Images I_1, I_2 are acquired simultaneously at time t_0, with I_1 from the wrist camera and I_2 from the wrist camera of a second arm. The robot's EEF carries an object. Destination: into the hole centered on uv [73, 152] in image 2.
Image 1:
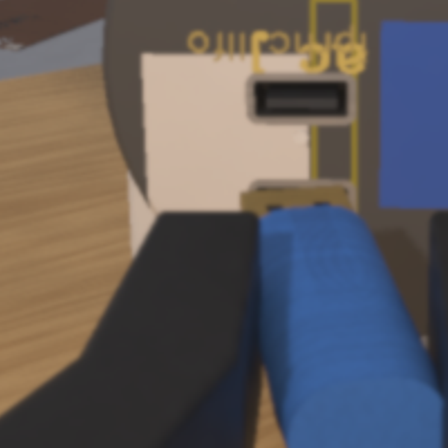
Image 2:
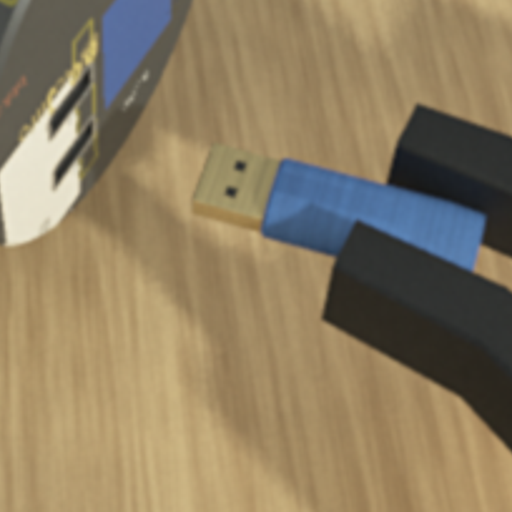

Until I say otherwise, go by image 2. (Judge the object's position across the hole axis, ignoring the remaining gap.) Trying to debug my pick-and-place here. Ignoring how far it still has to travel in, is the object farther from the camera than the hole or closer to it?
Closer
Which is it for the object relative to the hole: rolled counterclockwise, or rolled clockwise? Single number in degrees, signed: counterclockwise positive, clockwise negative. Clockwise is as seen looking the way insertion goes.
0
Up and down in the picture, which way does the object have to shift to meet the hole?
Down
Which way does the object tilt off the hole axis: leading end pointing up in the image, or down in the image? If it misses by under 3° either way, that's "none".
down
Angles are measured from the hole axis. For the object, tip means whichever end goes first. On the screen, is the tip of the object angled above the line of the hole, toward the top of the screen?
No
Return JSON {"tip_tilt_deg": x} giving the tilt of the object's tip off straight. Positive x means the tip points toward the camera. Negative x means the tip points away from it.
{"tip_tilt_deg": 5}
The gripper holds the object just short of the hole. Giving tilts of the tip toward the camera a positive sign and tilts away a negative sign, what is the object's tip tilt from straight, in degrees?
+5°
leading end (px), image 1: [291, 205]
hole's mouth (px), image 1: [302, 204]
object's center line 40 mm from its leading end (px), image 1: [355, 392]
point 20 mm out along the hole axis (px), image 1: [293, 270]
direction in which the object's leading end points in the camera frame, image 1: [-0.17, -0.25, 0.95]
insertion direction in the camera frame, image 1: [0.02, -0.26, 0.97]
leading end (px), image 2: [202, 177]
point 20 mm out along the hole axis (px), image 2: [173, 200]
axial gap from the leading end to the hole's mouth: 25 mm
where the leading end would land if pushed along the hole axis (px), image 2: [72, 116]
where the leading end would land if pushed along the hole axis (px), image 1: [302, 130]
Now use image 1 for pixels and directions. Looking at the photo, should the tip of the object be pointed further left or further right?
It should be pointed further right.
